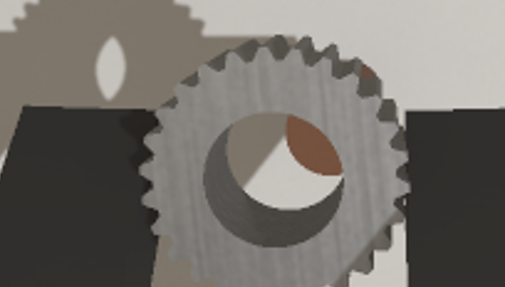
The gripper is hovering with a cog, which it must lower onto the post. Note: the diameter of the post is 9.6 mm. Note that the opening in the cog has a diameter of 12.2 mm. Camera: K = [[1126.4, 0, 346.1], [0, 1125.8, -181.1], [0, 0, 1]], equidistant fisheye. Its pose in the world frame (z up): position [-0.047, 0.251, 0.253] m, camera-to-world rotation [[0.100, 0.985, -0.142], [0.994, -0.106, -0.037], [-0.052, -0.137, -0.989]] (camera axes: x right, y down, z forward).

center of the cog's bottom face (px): (287, 150)
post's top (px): (330, 132)
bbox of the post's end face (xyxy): [285, 88, 375, 175]
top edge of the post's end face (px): (330, 88)
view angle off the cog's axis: 11.1°
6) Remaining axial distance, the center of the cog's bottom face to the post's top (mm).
Can't tell exactly when looking along the axis: probably 1 to 14 mm. A look from the side would help.
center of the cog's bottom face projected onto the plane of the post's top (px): (295, 139)
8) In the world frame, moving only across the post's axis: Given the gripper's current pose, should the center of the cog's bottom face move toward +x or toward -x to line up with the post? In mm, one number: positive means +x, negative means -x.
0
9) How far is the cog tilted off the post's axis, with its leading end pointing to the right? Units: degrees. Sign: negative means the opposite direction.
-1.2
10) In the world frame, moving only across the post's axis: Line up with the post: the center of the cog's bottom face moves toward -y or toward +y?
+y
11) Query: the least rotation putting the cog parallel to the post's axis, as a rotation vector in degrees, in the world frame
[1, -1, 0]
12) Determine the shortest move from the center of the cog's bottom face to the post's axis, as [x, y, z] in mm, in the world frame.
[-0.5, 3.8, 0.0]
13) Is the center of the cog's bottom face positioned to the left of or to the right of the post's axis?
left
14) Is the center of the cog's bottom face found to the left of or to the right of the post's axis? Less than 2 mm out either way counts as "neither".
left
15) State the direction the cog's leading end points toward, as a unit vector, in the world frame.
[-0.02, -0.02, -1.00]
